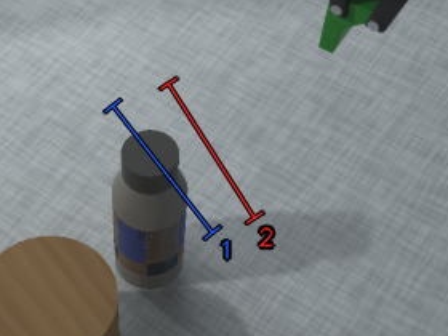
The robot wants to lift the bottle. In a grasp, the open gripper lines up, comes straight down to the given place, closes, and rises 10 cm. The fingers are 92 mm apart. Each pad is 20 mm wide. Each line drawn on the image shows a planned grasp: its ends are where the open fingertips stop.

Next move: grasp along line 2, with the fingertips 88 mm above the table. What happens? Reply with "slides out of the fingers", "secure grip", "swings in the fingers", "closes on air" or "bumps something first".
closes on air
